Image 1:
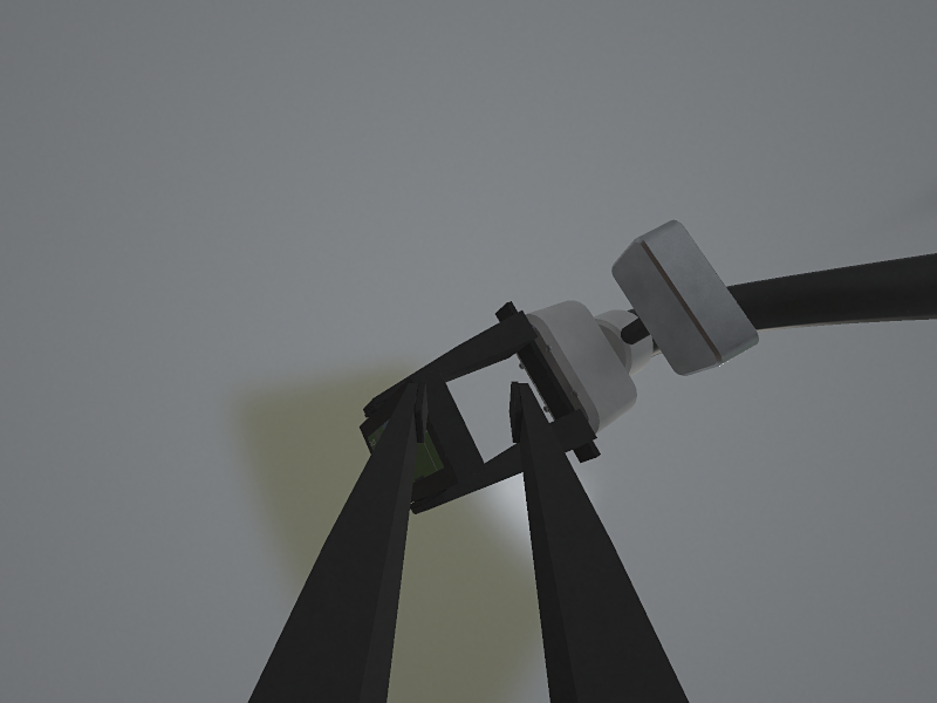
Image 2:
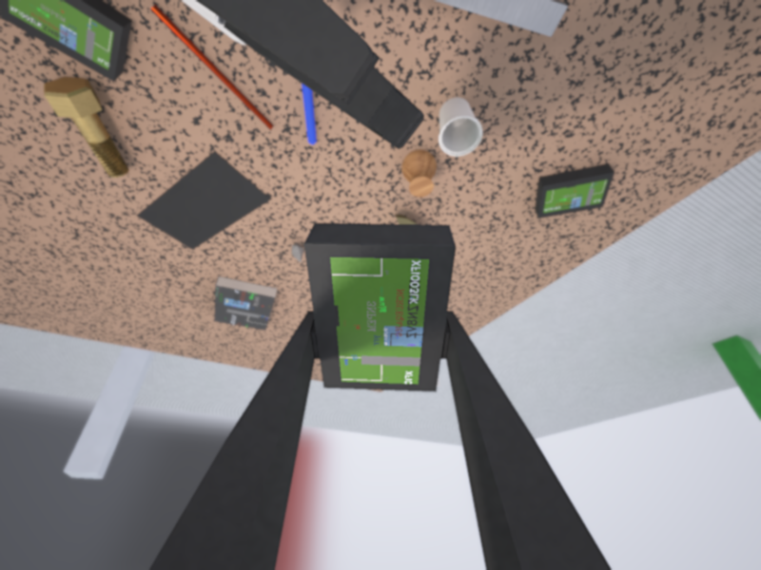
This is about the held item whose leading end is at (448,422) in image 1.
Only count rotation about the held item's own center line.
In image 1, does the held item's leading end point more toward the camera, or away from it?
Toward
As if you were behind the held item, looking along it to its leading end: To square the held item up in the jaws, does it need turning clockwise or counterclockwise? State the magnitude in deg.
2.5 degrees clockwise
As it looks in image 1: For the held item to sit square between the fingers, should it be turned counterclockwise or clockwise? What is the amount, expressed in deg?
2.5 degrees counterclockwise
